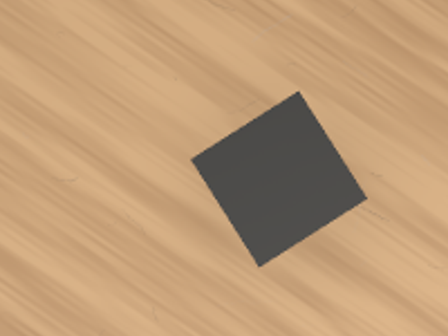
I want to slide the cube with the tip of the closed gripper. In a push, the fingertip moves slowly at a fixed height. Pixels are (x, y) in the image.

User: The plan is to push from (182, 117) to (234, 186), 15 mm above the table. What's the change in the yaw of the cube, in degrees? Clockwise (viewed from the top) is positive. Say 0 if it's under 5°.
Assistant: -25
